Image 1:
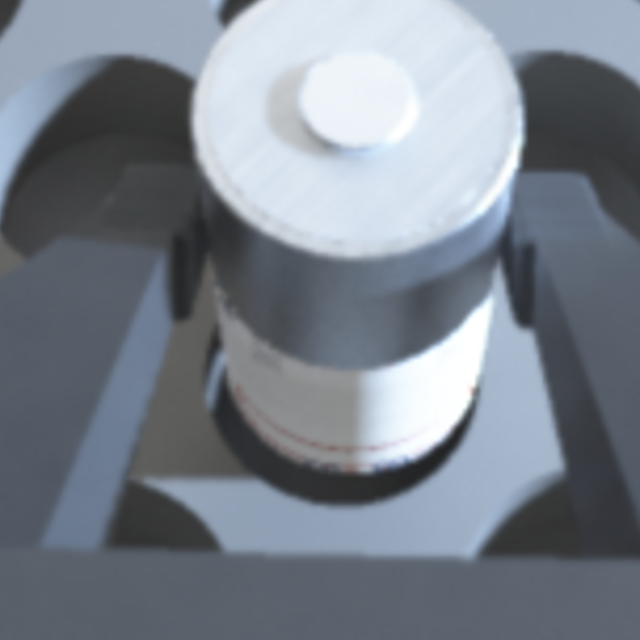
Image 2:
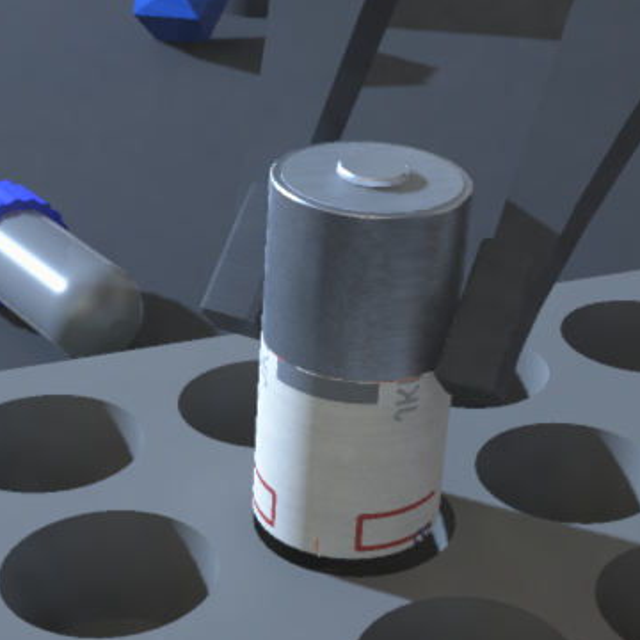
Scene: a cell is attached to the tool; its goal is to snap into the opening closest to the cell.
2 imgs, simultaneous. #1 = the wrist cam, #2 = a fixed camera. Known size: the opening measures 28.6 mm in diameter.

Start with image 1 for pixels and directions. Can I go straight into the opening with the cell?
No. Move the cell 1.4 mm nearer to the camera. Then guide it straight in.
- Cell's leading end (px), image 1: (351, 350)
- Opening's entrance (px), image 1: (342, 371)
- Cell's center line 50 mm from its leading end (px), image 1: (357, 106)
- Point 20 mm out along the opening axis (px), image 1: (350, 291)
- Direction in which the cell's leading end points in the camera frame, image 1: [-0.01, 0.53, 0.85]
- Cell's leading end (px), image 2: (346, 505)
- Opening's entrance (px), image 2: (354, 517)
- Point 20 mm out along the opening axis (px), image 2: (360, 393)
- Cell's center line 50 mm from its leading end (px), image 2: (372, 175)
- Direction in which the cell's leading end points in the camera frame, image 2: [-0.09, 0.91, 0.40]
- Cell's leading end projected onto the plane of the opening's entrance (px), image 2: (345, 520)
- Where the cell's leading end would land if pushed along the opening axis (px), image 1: (350, 359)
